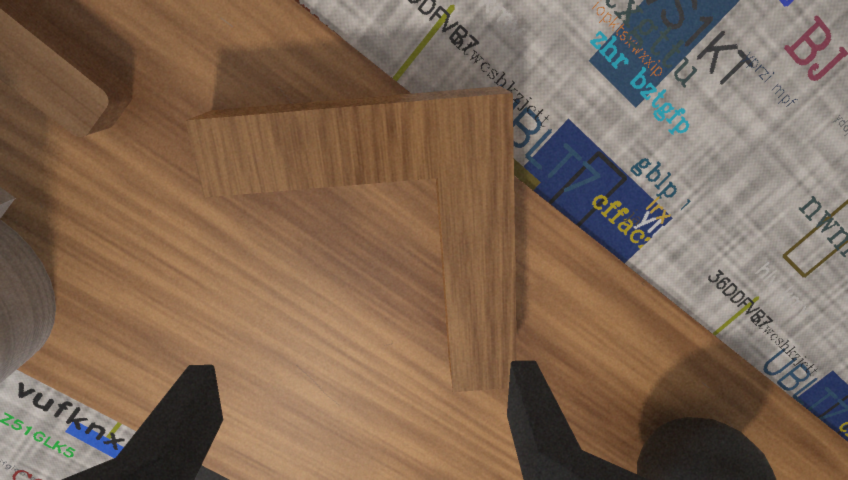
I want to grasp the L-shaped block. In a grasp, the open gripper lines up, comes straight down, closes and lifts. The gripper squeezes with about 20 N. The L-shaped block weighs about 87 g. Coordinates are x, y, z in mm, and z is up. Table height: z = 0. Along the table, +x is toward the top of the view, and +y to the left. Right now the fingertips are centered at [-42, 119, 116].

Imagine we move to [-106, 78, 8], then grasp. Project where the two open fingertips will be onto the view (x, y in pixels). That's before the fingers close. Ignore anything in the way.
[412, 356] and [548, 354]

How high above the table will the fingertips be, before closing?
8 mm

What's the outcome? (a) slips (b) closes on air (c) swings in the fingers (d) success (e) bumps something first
d

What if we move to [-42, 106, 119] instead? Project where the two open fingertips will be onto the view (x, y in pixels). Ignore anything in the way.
[275, 402] and [570, 398]

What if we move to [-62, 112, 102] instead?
[277, 422] and [522, 418]

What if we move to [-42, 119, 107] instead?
[231, 369] and [501, 366]

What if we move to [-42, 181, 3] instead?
[159, 220] and [311, 219]
